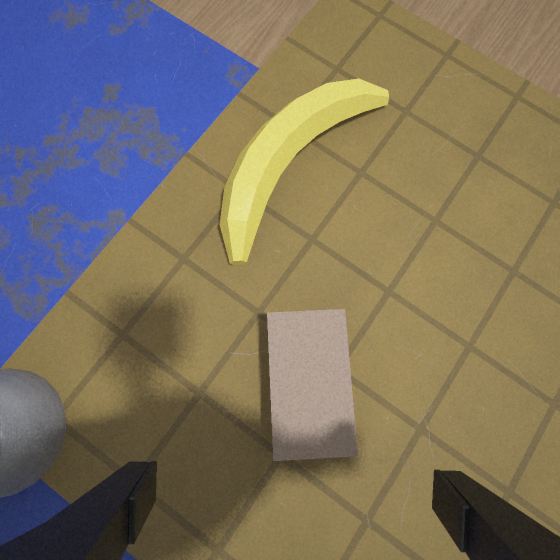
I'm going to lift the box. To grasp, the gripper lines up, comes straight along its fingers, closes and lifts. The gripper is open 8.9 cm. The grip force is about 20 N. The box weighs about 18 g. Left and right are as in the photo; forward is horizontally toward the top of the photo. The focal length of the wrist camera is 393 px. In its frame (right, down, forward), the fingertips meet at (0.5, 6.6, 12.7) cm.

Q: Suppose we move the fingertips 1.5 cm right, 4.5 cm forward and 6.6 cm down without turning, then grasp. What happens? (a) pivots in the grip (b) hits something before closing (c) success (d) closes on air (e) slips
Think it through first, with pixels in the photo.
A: Open fingertips: (228, 349) and (401, 355)
Their height above the table: 3.0 cm
Way in: clear.
Between the pads: nothing. They close 0.5 cm short of it.
Answer: d

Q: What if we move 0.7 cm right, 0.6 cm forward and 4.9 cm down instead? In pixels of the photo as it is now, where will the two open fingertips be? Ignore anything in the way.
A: (203, 436) and (402, 442)

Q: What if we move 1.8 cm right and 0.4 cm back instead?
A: (212, 494) and (488, 502)
